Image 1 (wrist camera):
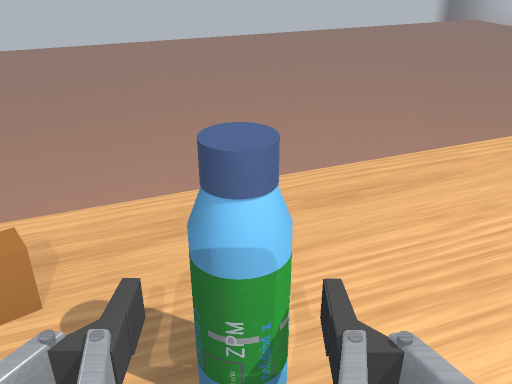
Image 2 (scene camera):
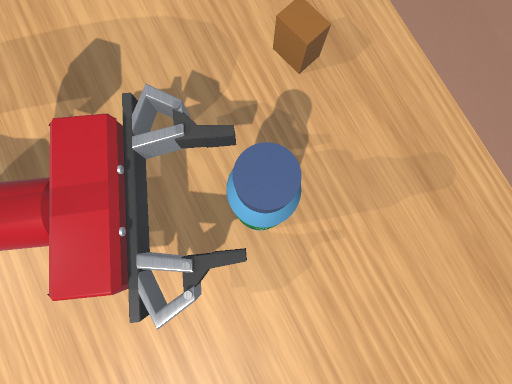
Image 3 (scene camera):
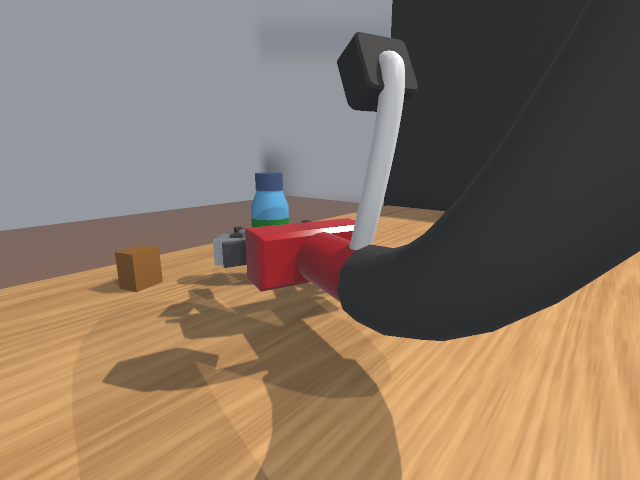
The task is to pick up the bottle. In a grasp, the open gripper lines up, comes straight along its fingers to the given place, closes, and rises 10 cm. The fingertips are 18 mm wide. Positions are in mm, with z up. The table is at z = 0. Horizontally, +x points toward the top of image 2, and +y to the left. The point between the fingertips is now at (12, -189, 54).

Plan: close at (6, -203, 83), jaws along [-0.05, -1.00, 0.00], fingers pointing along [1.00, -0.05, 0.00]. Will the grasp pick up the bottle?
Yes
